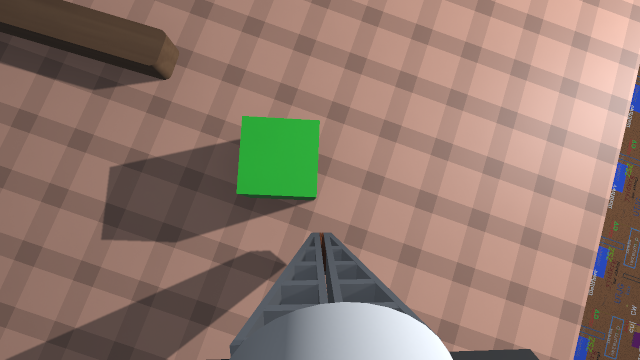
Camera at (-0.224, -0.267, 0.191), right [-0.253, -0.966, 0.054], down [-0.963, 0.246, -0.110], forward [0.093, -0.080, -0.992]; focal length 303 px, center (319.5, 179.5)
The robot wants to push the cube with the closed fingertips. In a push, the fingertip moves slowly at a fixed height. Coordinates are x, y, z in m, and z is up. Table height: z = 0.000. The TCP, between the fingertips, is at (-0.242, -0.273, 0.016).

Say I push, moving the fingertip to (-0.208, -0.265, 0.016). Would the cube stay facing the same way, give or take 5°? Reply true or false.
true

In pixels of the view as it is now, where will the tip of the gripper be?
(292, 188)

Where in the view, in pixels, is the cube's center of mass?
(281, 162)

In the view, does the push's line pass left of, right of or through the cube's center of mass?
Through it

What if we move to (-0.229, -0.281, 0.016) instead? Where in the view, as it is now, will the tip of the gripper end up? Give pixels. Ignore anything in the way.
(329, 216)

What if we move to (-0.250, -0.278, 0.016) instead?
(332, 254)

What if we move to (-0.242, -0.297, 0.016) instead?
(360, 231)
